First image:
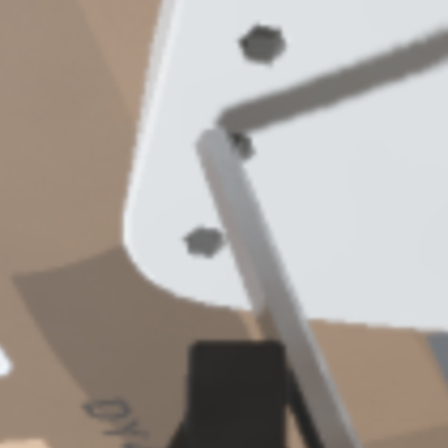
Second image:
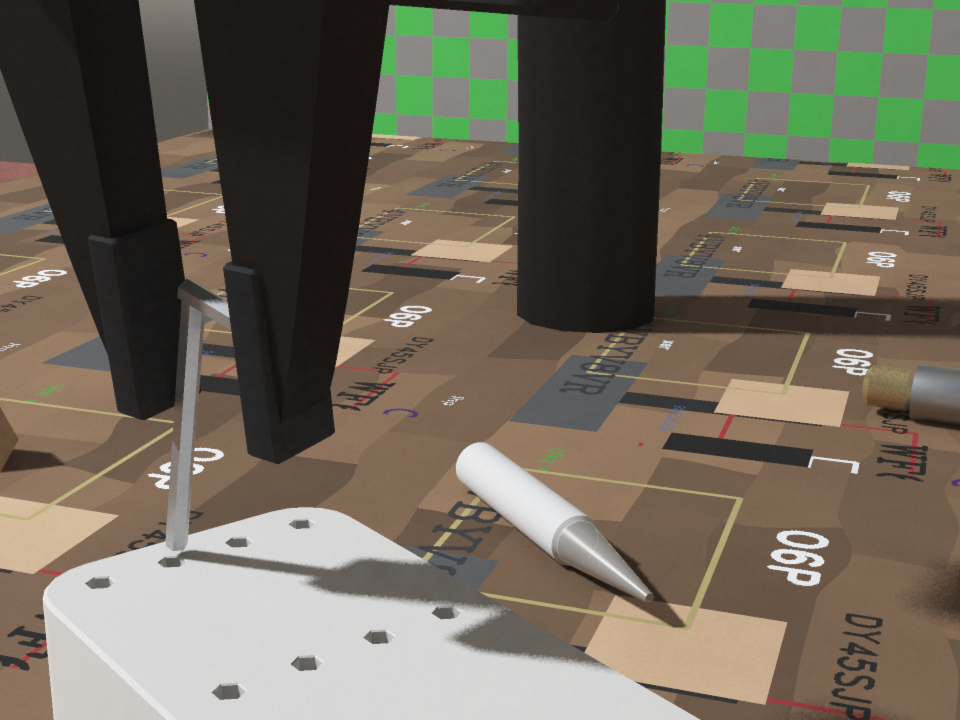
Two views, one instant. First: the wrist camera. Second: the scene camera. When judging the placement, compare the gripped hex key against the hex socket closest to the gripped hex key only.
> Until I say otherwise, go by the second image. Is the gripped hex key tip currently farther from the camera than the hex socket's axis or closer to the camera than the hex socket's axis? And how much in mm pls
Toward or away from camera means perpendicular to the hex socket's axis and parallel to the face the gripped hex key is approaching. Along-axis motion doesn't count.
Farther, 3 mm
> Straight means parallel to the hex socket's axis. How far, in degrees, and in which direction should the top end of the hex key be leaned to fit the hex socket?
6° to the left
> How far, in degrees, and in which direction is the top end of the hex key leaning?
6° to the right
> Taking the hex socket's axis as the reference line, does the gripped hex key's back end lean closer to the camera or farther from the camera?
Closer
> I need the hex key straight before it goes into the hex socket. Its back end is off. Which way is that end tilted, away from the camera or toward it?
Toward the camera.
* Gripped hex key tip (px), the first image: (213, 139)
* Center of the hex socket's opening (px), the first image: (233, 151)
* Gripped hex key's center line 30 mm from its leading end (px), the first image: (311, 393)
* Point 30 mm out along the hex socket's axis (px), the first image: (226, 391)
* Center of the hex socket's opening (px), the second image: (172, 561)
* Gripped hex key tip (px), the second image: (176, 545)
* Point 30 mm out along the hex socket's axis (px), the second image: (161, 388)
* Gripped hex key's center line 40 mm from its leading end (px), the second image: (191, 338)
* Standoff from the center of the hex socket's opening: 1 mm
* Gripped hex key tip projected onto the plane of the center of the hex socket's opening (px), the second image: (176, 553)
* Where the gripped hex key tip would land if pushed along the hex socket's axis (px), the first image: (213, 130)
